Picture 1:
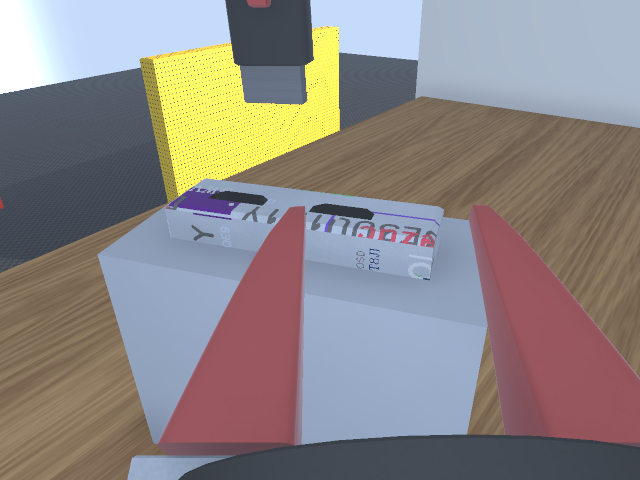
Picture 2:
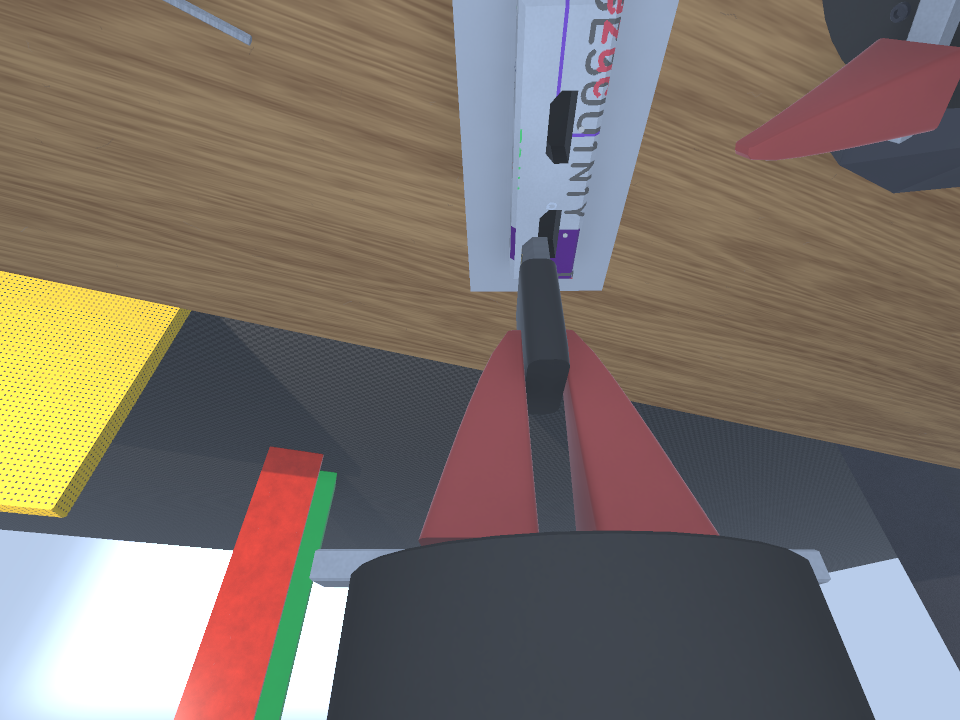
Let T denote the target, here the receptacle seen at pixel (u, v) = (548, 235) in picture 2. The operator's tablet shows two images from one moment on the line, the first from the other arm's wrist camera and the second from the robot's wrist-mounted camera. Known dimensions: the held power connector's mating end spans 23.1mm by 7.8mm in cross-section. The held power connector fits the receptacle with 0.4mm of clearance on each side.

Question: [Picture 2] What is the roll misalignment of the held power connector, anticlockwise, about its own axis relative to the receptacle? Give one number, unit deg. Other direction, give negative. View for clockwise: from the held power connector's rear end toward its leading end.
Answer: -1
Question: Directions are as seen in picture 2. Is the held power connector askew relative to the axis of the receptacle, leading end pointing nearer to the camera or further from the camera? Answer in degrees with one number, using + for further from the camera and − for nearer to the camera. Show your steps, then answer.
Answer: Leading end at (531, 264)
50 mm back along its center line: (544, 388)
If it were straight, that would be at (542, 385)
The difference has a component of 3.3 px further from the camera
At about 2.07 px/mm, that's 3.3 / 2.07 = 1.6 mm
Its rear end leans asin(1.6 / 50) = 2° that way, so its leading end points nearer to the camera
So: -2
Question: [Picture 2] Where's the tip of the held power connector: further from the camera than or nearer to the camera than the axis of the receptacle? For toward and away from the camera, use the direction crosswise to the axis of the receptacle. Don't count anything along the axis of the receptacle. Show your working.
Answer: Picture 2: leading end at (531, 264), receptacle at (548, 235)
Picture 1: leading end at (277, 101), receptacle at (239, 197)
Let g be the gap along the axis, d the offset away from picture 2's camera, and s the offset to the right in picture 2
s ≈ -7.2 mm
In picture 2 it looks 8.5 mm out along the axis: 0.59 g + 0.8 d + 0.03 s = 8.5
In picture 1 it looks 33.7 mm out along the axis: 0.91 g + 0.14 d - 0.38 s = 33.7
Solving: g = 36.5 mm, d = -16.0 mm
So: nearer
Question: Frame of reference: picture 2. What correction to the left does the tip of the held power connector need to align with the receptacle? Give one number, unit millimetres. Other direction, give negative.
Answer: -7.2
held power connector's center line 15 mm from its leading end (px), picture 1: (273, 58)
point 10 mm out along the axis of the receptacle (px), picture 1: (237, 173)
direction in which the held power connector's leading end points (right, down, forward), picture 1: [0.06, 0.86, 0.50]
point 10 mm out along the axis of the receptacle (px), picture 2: (550, 250)
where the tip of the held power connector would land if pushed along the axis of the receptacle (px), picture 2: (526, 204)
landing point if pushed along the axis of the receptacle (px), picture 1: (283, 191)
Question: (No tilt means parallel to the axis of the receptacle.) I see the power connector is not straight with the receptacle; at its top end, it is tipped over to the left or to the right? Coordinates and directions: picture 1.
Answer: It is tipped to the left.
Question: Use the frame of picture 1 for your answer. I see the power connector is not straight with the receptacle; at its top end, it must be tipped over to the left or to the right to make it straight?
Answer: It must be tipped to the right.
